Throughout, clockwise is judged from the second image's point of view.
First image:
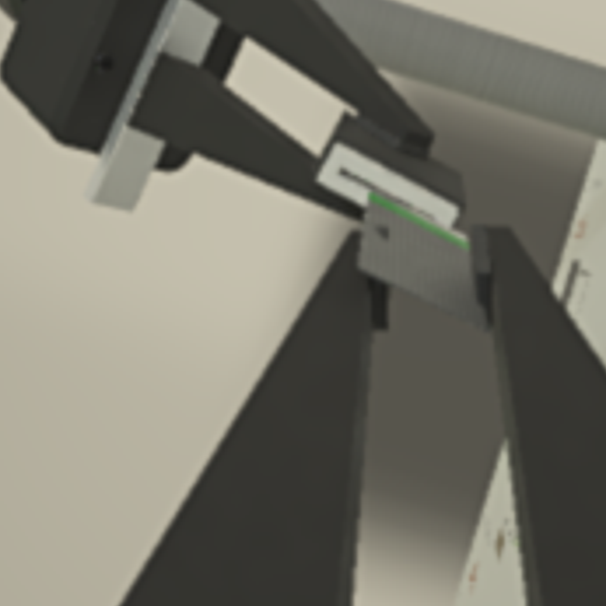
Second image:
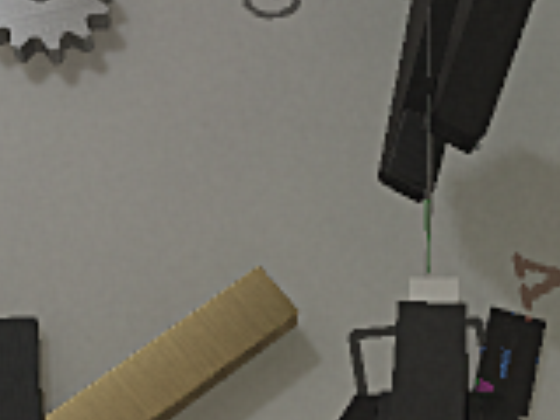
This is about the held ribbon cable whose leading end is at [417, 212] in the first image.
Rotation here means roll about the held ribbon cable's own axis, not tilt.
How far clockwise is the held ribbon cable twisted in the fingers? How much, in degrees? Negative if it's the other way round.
-30
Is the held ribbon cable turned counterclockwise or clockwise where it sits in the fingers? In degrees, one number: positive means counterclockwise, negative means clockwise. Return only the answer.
30
